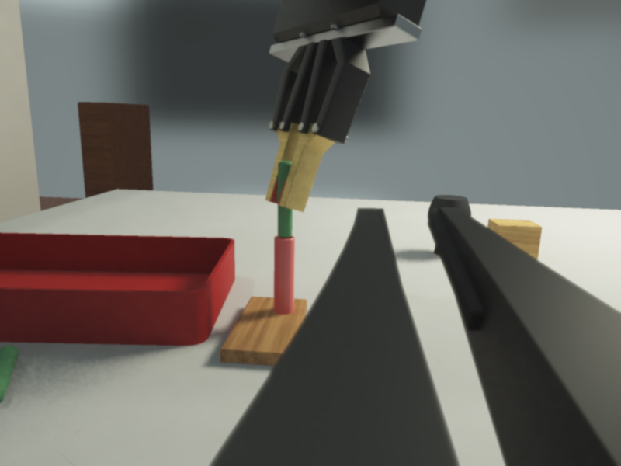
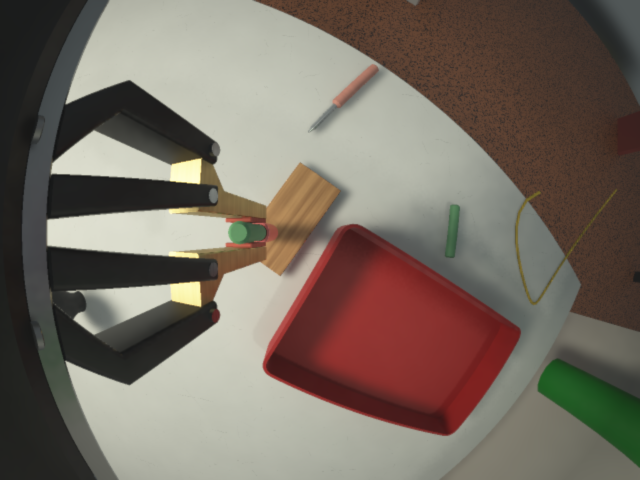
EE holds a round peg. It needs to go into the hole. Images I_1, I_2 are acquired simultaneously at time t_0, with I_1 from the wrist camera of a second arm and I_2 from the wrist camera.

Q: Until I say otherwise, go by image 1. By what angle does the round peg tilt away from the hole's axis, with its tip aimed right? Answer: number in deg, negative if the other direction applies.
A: 0

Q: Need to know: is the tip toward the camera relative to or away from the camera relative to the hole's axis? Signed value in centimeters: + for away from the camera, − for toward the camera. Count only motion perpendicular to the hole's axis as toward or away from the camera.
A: 0.00
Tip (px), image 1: (284, 236)
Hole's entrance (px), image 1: (284, 237)
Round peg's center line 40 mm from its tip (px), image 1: (285, 170)
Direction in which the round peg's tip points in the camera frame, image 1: [-0.02, 0.97, 0.23]
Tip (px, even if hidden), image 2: (258, 232)
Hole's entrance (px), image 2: (258, 232)
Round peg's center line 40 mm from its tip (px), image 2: (241, 232)
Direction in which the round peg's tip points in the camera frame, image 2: [-0.03, 0.00, 1.00]
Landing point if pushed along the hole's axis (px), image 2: (258, 232)
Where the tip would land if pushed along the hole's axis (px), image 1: (284, 237)
